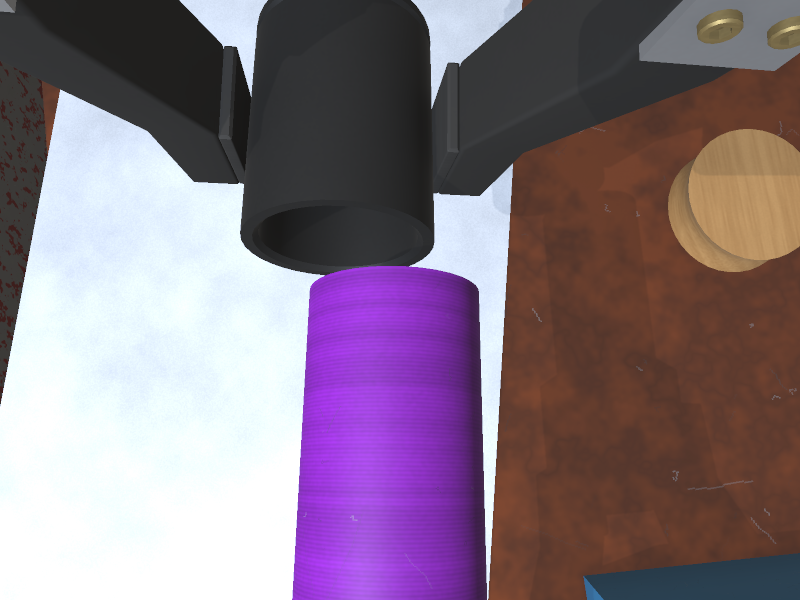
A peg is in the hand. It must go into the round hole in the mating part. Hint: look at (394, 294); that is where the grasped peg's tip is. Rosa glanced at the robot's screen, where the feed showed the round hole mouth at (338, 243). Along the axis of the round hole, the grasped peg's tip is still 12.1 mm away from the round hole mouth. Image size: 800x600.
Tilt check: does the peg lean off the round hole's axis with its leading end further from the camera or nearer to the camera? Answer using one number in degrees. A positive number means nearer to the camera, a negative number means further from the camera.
0.9

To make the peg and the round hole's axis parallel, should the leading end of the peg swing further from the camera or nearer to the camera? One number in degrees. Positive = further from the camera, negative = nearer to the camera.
0.9

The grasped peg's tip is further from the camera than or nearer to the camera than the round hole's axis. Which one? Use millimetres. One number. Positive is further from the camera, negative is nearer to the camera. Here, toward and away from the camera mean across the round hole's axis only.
-6
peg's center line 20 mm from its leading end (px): (392, 405)
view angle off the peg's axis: 72.8°
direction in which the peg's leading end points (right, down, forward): [0.01, -0.96, 0.28]
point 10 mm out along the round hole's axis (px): (337, 292)
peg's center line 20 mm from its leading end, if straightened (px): (394, 405)
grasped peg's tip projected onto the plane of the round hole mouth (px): (394, 233)
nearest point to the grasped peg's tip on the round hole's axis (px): (337, 302)
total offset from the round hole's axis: 12 mm
